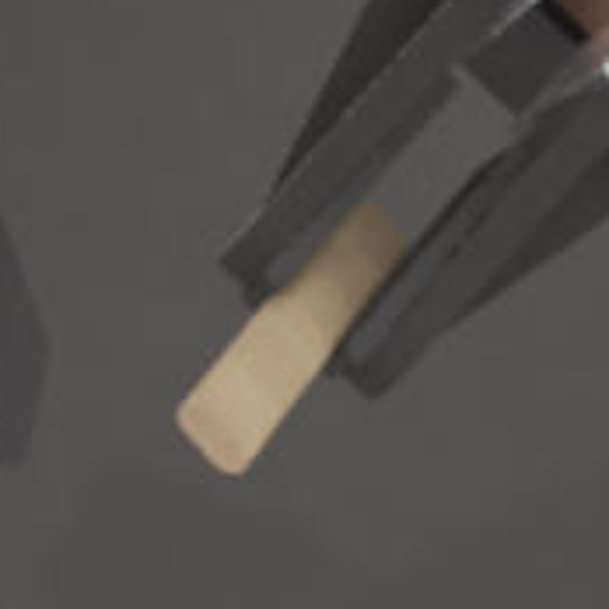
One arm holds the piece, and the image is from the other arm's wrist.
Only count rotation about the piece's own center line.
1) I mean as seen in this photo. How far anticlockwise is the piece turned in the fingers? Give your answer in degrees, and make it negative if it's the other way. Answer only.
-10
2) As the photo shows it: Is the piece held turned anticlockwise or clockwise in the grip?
clockwise
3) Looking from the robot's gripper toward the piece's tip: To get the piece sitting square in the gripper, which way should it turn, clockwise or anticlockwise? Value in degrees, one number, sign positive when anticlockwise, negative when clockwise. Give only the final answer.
-10
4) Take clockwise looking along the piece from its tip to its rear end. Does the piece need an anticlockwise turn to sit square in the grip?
yes
